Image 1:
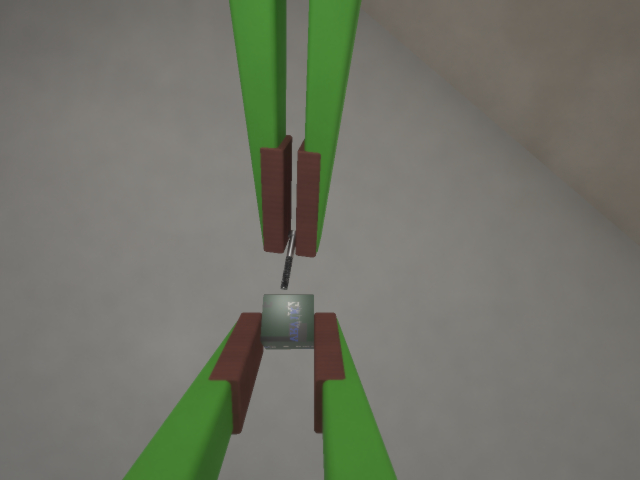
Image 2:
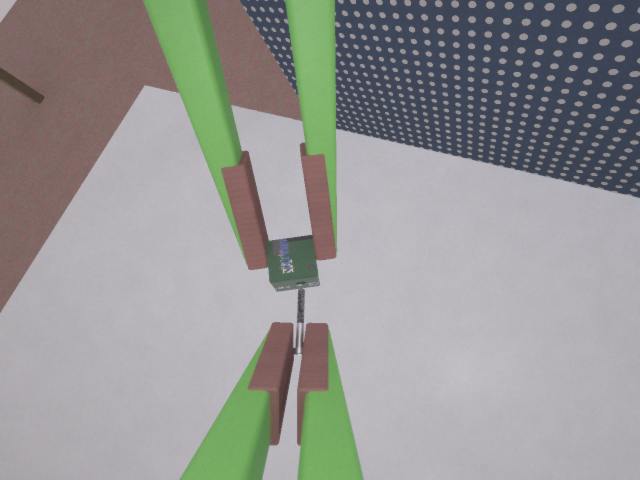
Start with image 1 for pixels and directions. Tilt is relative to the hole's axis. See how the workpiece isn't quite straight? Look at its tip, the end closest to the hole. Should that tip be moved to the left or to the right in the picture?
Right

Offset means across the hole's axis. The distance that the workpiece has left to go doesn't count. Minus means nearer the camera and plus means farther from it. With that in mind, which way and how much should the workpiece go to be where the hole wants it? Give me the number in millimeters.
+2.9 mm
